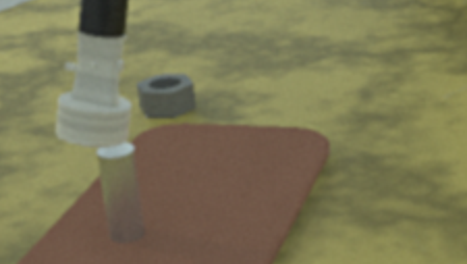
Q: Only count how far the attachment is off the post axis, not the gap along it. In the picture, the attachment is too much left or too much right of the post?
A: Too much left

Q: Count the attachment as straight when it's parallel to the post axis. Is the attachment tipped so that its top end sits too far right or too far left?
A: right

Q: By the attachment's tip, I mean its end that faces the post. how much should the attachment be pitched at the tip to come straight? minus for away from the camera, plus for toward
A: -3°

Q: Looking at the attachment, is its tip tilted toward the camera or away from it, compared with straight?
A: toward
